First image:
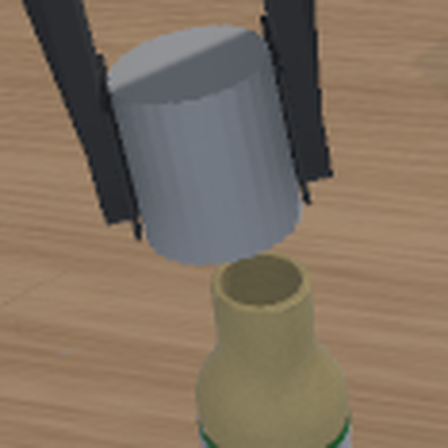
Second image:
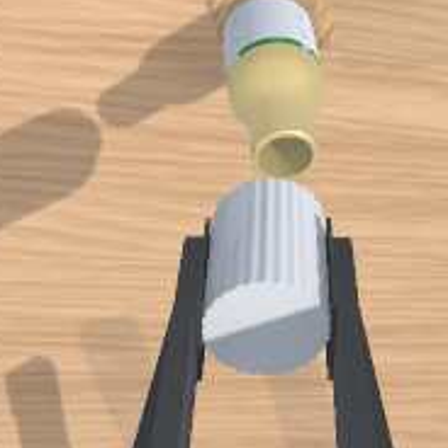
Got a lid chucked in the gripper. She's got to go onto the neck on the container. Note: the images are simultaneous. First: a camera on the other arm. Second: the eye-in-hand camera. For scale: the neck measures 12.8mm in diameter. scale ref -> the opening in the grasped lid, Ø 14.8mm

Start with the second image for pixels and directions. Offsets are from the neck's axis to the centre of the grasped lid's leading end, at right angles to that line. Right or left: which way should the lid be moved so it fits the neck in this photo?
right
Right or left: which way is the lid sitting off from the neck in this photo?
left
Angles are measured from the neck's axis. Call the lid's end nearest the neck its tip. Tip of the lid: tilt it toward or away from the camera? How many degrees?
Toward, 6°
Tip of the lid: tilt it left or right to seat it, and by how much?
Left by 5°
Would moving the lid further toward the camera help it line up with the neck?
Yes
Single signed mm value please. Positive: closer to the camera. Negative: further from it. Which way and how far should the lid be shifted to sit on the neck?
2.4
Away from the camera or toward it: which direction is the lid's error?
Away from the camera.
